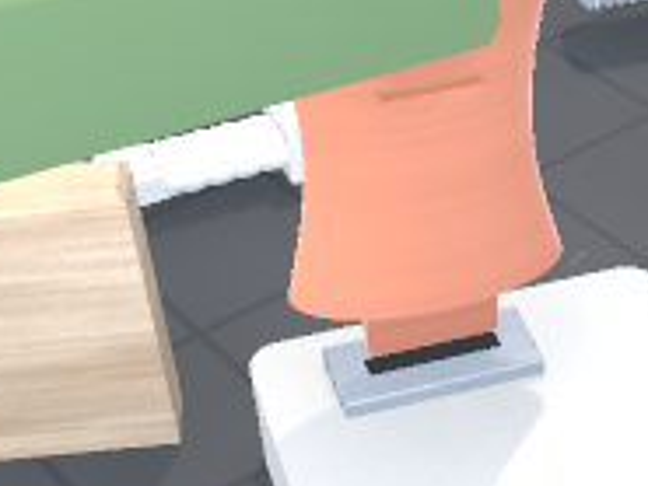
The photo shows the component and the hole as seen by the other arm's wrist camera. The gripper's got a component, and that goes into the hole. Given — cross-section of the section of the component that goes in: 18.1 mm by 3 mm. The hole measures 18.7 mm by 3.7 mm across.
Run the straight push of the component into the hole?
Yes. It's lined up and straight, so slide it straight in.

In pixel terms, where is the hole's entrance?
(432, 352)

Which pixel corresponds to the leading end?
(431, 337)

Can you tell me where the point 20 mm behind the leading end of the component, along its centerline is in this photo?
(423, 214)

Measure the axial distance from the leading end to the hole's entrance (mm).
2.7

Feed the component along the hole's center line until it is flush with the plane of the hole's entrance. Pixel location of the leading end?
(433, 352)

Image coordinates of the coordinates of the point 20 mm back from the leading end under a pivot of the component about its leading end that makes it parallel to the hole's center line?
(423, 214)

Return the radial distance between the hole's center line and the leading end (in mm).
0.1

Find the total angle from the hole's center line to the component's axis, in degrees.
0
